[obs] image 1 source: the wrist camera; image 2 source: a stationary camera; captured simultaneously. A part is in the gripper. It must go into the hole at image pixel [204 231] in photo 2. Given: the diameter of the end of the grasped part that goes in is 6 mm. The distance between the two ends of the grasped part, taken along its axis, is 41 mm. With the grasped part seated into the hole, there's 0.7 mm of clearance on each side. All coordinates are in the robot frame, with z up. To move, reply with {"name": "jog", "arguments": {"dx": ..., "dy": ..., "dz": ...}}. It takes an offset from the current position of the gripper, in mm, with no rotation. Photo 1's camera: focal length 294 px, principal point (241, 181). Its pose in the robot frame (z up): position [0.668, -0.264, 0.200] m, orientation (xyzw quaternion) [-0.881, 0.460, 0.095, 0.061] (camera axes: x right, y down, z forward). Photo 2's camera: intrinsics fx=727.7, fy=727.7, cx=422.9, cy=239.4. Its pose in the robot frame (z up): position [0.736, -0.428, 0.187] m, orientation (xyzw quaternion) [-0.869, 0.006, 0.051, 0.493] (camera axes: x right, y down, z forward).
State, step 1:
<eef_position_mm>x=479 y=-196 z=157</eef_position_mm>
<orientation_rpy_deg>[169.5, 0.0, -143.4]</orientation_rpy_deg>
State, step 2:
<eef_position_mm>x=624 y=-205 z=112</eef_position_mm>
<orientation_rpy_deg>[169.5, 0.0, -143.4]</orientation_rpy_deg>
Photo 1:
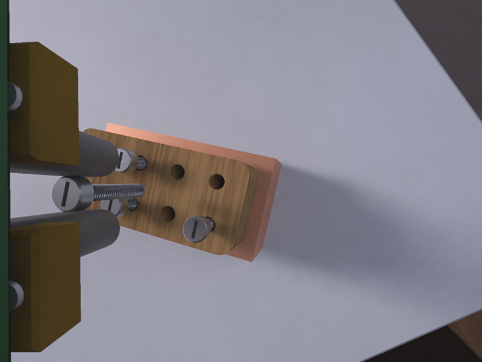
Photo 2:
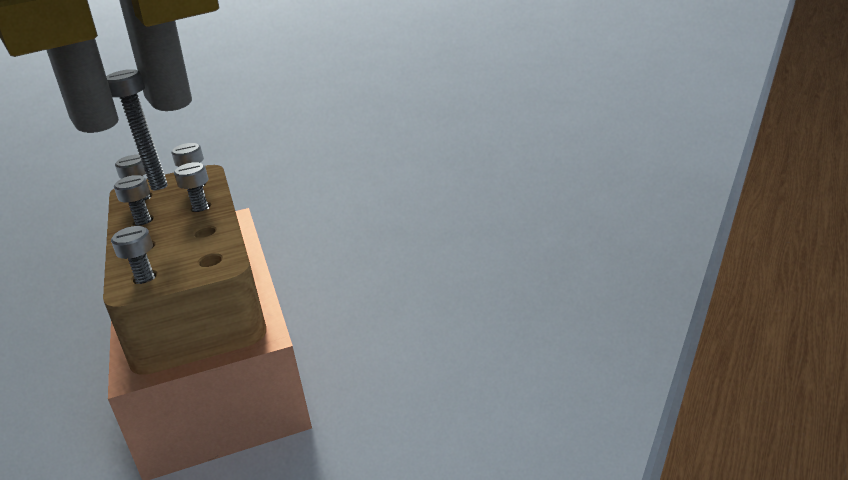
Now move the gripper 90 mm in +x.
{"name": "jog", "arguments": {"dx": 90, "dy": 0, "dz": 0}}
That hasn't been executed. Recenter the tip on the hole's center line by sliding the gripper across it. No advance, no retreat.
{"name": "jog", "arguments": {"dx": 13, "dy": -3, "dz": 0}}
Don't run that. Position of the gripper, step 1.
x=479 y=-196 z=157
